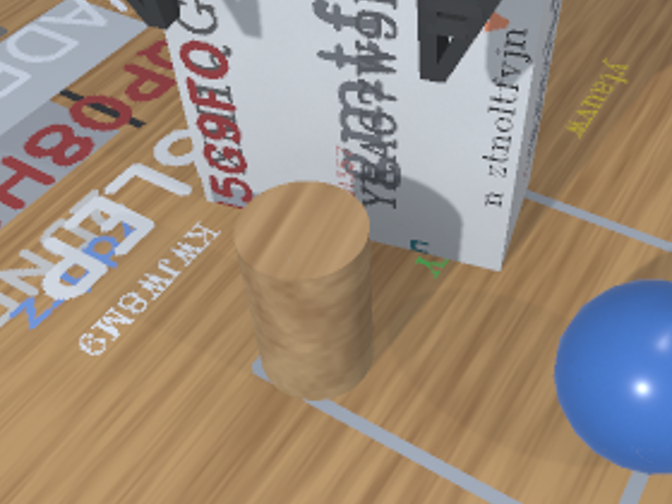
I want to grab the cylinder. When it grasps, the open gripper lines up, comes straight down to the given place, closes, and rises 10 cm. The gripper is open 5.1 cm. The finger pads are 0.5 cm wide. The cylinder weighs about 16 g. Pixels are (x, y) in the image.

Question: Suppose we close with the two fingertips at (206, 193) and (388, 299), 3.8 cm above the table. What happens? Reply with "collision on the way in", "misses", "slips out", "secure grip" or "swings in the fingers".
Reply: secure grip
